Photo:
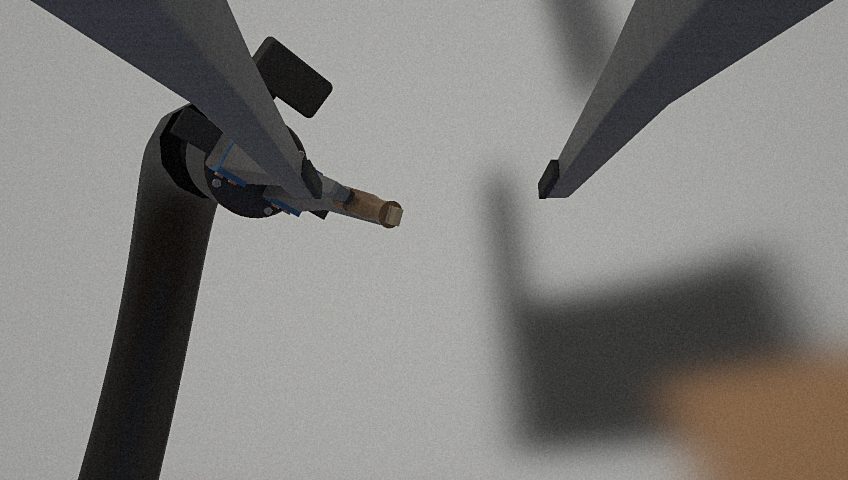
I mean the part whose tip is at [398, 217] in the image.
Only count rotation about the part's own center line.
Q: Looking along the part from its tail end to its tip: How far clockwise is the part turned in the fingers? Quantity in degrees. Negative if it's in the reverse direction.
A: 16.4

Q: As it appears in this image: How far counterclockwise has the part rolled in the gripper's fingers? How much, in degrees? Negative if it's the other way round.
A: 16.4

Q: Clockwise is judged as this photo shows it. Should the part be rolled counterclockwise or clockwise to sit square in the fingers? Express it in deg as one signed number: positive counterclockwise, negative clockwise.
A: -16.4

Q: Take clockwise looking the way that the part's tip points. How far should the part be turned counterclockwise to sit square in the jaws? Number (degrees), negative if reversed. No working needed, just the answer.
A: 16.4
